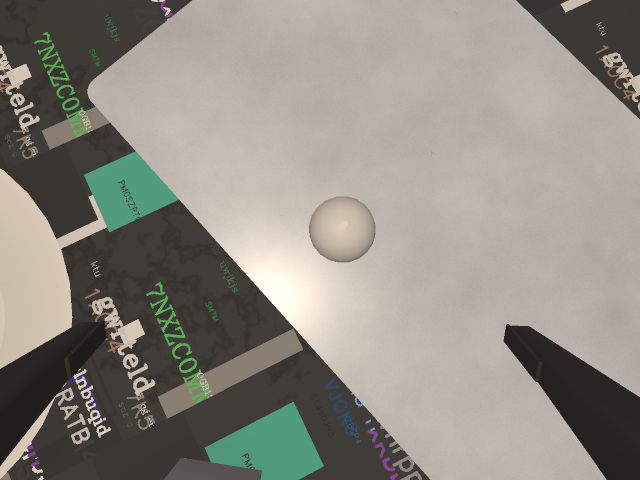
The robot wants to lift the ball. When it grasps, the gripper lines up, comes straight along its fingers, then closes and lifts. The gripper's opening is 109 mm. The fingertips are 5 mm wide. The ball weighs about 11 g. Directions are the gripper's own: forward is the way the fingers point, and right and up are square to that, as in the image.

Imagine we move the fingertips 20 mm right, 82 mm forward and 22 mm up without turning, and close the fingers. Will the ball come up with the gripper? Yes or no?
No
